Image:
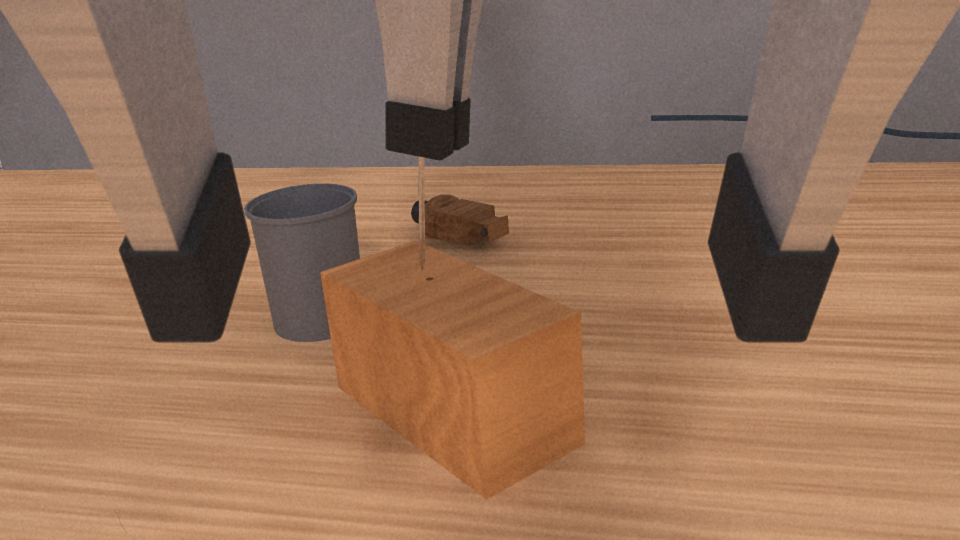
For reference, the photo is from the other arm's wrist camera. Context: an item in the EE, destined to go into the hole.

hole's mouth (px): (429, 278)
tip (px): (422, 269)
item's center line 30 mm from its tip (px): (421, 181)
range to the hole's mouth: 27.9 cm
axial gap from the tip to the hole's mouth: 3.0 mm
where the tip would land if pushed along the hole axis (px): (423, 278)
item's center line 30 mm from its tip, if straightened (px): (412, 181)

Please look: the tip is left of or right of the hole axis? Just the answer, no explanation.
left

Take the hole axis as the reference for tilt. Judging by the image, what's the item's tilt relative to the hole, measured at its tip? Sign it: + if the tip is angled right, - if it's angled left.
-5°

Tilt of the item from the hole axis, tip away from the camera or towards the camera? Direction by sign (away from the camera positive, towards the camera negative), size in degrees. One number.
+2
